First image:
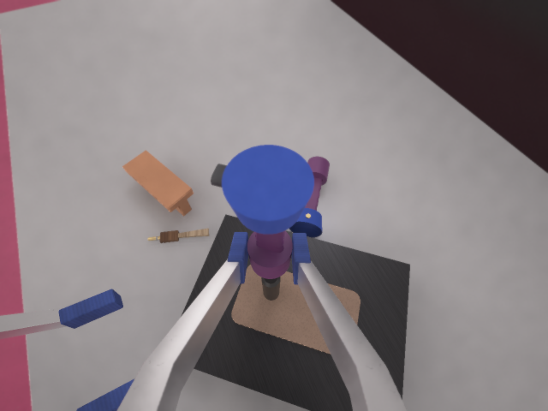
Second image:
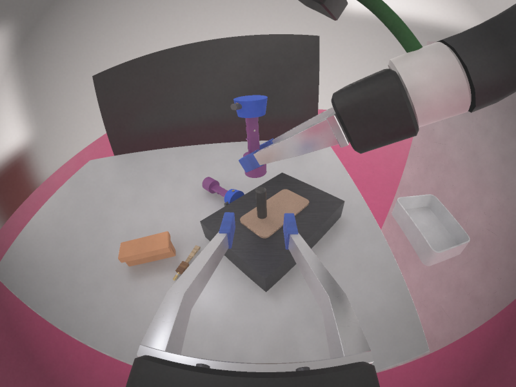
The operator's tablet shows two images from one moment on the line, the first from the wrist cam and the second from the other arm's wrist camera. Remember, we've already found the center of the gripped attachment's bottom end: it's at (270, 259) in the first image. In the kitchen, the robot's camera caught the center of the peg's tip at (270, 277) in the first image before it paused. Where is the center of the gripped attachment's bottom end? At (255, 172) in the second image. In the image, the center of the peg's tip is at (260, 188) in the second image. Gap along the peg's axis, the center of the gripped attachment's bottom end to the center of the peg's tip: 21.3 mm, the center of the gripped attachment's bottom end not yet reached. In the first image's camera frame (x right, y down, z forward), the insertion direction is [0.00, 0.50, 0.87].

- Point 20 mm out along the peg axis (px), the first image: (270, 267)
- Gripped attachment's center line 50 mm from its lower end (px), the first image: (269, 222)
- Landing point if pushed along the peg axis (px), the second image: (256, 187)
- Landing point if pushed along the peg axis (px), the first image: (270, 269)

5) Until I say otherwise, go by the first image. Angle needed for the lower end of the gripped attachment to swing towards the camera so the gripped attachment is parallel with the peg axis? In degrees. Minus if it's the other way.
0

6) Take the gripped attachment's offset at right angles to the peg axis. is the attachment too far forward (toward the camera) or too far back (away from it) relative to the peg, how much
too far back, 4.9 mm

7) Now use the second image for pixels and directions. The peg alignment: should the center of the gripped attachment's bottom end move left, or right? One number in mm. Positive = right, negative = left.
4.3

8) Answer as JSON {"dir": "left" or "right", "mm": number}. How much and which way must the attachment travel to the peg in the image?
{"dir": "right", "mm": 4.3}
